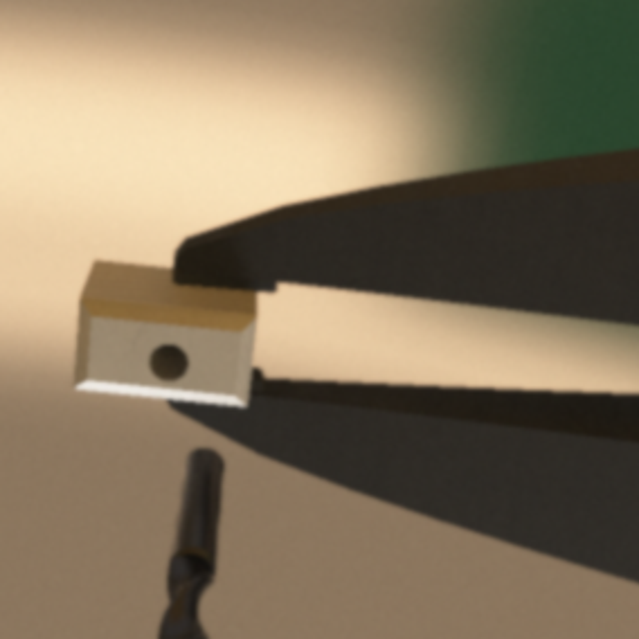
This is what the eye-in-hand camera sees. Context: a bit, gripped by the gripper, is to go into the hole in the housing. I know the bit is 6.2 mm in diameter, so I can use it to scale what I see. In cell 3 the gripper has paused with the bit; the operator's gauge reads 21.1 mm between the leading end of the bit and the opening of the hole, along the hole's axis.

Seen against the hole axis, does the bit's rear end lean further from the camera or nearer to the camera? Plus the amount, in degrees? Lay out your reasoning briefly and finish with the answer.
If it were straight, the bit would be seen about 22° from end-on
It's seen about 22° from end-on
Its rear end leans 22 - 22 = 0°
=> 0°
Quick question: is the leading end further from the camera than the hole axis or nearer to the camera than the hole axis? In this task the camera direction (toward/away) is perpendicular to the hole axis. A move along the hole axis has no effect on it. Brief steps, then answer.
Leading end at (204,464), hole at (168,362)
Gap along the axis ≈ 21.1 mm
Pushed straight in, it lands at (207,416)
Its miss has a component of 48.8 px further from the camera
Scale that way ≈ 5.81 px/mm
Offset = 48.8 / 5.81 = 8.4 mm
=> Further
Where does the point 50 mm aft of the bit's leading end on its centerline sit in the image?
(186,621)
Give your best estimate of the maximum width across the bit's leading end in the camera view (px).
33 px
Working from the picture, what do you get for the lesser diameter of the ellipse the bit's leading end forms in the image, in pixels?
30 px
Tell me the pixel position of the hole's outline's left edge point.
(149,360)
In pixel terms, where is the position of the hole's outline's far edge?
(166,381)
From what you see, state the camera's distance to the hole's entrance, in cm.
23.6 cm
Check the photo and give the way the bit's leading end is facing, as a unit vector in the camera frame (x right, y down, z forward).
[0.04, -0.39, 0.92]
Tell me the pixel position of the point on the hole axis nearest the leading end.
(161,407)
